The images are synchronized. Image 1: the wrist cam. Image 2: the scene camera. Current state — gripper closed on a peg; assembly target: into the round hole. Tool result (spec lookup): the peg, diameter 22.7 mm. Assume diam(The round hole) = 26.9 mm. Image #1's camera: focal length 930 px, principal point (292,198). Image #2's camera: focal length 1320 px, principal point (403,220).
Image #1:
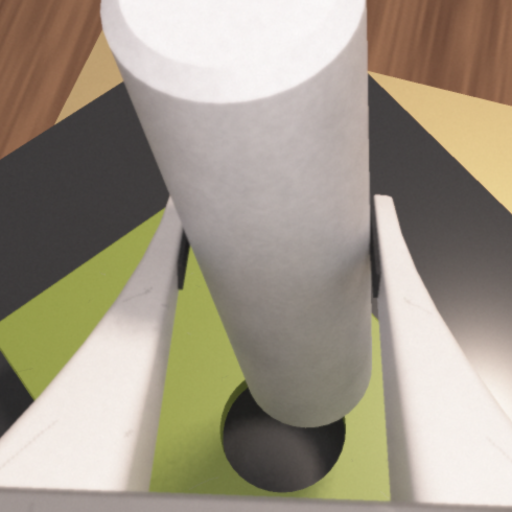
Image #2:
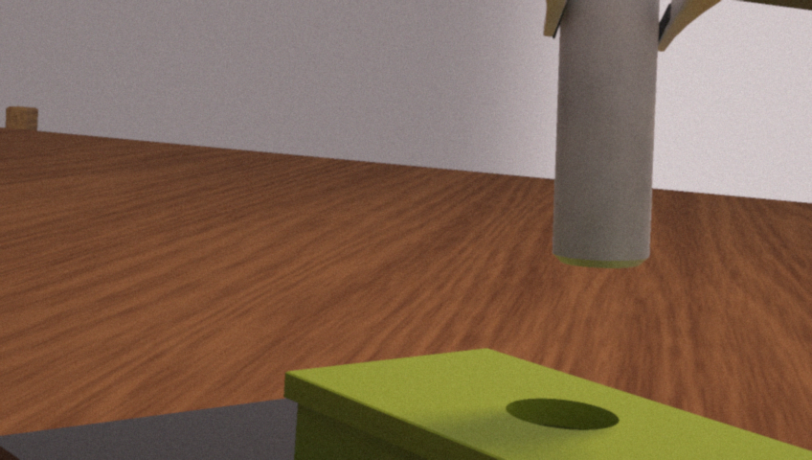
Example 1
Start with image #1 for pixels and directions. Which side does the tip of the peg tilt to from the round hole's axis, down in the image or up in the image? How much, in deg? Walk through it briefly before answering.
Tip at (308,367)
50 mm back along its center line: (284,248)
If it were straight, that would be at (305,255)
The difference has a component of 7.5 px up in the image
At about 6.93 px/mm, that's 7.5 / 6.93 = 1.1 mm
Its top leans asin(1.1 / 50) = 1° that way, so its tip points down in the image
=> down, 1°
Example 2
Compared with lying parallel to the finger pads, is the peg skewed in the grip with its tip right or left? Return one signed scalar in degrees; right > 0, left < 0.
6
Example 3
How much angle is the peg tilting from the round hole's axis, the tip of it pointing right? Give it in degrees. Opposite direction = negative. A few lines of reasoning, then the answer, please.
Tip at (308,367)
50 mm back along its center line: (284,248)
If it were straight, that would be at (305,255)
The difference has a component of 20.7 px left
At about 7.57 px/mm, that's 20.7 / 7.57 = 2.7 mm
Its top leans asin(2.7 / 50) = 3° that way, so its tip points right
=> 3
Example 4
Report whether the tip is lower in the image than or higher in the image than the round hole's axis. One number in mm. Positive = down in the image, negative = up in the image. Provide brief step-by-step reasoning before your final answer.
Tip at (308,367), round hole at (282,427)
Gap along the axis ≈ 36.4 mm
Pushed straight in, it lands at (310,418)
Its miss has a component of 9.3 px up in the image
Scale that way ≈ 4.67 px/mm
Offset = 9.3 / 4.67 = 2.0 mm
=> -2.0
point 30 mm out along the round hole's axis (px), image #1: (277,388)
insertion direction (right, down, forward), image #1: [0.03, 0.46, 0.89]
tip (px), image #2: (600,262)
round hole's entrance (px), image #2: (562,413)
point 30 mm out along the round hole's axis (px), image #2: (573,289)
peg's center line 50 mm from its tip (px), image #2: (608,48)
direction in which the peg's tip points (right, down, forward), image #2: [-0.02, 0.99, 0.10]
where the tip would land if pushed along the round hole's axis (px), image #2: (585,412)
